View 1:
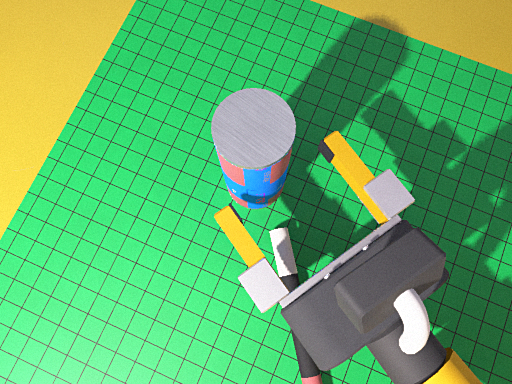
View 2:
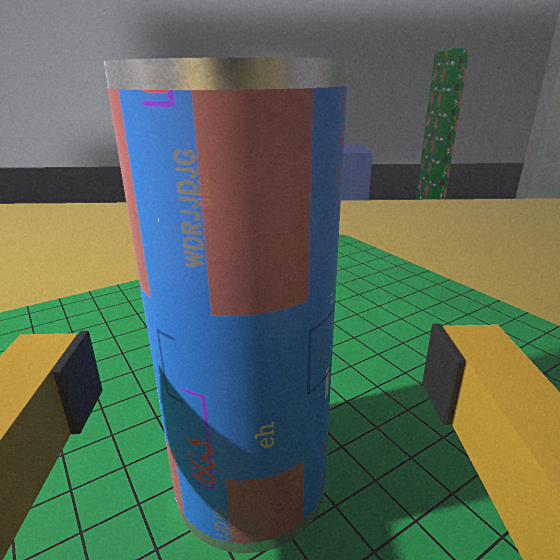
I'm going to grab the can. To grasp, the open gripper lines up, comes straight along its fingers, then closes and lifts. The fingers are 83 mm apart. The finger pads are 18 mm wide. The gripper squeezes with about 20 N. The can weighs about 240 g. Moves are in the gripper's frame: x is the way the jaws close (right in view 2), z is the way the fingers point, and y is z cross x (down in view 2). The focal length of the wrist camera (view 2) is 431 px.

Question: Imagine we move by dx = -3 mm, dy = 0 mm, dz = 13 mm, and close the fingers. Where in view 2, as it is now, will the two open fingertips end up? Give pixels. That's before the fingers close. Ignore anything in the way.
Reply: (102, 331) and (399, 325)

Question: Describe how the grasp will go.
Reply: It's held firmly, and lifts cleanly.
